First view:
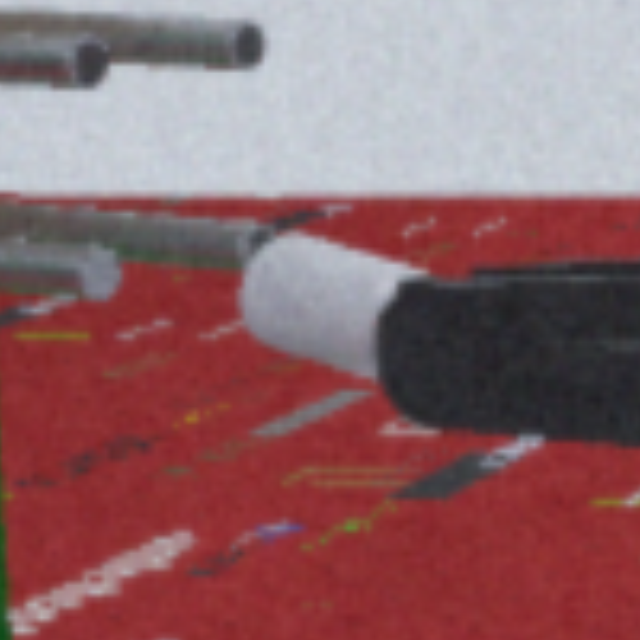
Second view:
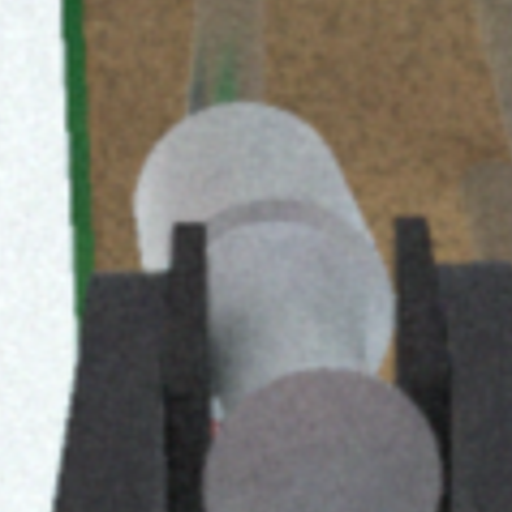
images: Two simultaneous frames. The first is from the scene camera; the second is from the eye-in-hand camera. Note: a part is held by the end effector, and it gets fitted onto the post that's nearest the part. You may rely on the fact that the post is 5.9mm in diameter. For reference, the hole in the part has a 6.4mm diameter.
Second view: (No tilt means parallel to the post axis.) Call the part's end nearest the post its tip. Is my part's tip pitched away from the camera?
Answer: Yes.
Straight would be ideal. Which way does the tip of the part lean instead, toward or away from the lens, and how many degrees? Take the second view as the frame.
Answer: Away from the lens, 8°
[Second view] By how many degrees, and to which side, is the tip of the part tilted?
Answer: 5° to the left
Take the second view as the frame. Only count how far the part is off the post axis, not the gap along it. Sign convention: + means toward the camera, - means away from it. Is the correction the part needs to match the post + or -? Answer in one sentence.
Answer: The correction is -.
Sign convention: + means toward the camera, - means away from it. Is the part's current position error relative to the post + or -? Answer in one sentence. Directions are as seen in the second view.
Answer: The error is +.
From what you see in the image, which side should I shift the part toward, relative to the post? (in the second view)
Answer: The left
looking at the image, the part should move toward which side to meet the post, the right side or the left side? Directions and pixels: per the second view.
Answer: the left side
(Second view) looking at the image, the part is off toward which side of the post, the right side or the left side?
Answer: the right side
